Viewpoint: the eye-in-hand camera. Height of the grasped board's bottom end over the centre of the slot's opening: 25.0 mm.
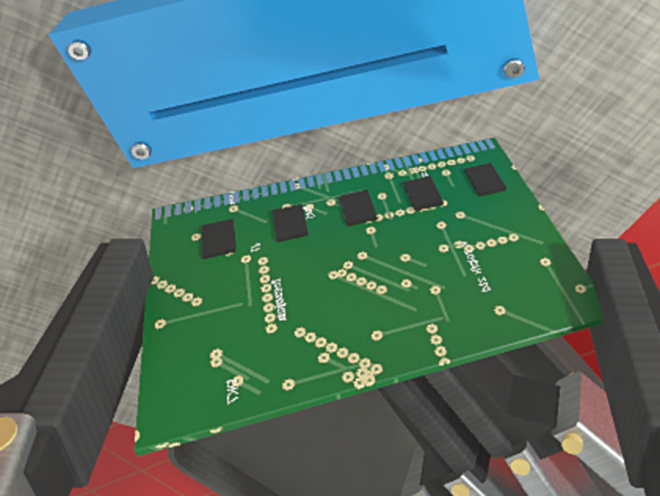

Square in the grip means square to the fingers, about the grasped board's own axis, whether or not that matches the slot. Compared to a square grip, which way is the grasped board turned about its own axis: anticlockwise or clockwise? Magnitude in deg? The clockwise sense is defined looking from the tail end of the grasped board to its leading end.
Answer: anticlockwise, 2.3 deg

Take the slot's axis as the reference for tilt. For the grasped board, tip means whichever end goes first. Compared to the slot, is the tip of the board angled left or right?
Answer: Left.

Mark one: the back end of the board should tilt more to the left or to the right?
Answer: left

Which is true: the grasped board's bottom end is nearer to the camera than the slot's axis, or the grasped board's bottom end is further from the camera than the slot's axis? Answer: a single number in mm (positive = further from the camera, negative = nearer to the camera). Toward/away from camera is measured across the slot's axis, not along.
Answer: 4.3

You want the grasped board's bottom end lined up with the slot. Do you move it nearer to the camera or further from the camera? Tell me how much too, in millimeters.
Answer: nearer, 4.3 mm

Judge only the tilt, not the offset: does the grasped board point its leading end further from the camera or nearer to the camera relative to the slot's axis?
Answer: further

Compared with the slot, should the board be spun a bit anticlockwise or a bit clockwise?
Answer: anticlockwise

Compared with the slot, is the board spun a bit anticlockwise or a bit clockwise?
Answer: clockwise

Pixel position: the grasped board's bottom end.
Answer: [333, 173]

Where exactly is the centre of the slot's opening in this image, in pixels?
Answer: [294, 83]

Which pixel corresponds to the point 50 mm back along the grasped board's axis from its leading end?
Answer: [388, 359]

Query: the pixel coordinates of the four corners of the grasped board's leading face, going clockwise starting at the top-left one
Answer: [160, 206], [487, 138], [487, 143], [162, 211]

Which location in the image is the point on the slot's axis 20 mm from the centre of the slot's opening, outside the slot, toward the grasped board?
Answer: [281, 134]

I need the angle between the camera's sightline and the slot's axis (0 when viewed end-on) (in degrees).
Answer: 35.6 deg

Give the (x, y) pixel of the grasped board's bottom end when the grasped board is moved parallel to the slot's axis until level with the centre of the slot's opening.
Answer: [342, 106]

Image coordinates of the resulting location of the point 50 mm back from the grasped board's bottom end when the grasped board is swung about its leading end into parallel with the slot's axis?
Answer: [304, 383]

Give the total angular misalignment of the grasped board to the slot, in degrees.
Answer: 16.2 deg
